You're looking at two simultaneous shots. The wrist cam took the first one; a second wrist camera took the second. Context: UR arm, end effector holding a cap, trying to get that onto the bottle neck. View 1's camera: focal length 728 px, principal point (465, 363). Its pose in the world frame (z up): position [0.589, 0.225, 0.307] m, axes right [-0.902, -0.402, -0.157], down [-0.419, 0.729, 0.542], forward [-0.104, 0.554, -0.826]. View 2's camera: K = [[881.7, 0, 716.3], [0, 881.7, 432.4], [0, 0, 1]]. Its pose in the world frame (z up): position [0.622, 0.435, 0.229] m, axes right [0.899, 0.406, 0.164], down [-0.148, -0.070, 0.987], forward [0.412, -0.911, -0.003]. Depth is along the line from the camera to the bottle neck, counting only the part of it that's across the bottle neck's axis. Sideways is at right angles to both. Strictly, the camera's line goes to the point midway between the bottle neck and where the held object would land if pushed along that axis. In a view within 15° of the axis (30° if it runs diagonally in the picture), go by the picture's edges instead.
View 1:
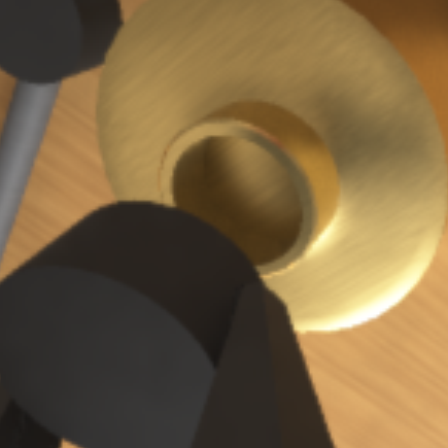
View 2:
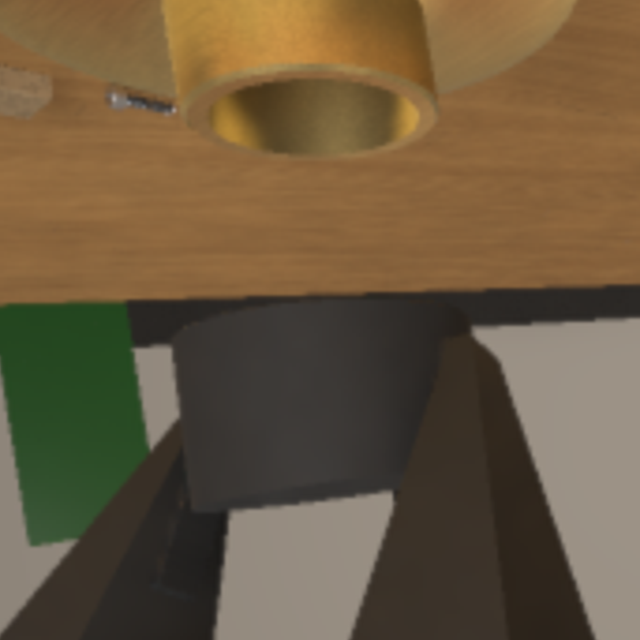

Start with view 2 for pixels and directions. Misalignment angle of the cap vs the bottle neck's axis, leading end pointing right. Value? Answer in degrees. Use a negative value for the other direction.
1
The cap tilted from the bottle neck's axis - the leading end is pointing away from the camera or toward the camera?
away
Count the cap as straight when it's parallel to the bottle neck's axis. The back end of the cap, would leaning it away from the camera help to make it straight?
Yes
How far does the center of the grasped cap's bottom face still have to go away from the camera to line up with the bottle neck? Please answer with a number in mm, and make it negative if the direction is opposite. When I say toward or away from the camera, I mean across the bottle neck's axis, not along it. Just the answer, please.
5
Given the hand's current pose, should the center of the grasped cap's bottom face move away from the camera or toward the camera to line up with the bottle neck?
away
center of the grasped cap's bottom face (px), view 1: (171, 300)
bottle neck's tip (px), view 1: (236, 203)
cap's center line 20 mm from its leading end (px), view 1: (108, 371)
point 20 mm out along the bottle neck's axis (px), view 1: (190, 244)
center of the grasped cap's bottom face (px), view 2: (330, 333)
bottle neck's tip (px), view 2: (317, 120)
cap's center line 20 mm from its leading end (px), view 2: (350, 479)
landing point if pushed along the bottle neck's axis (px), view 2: (292, 107)
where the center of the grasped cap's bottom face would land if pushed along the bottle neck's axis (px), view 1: (245, 229)
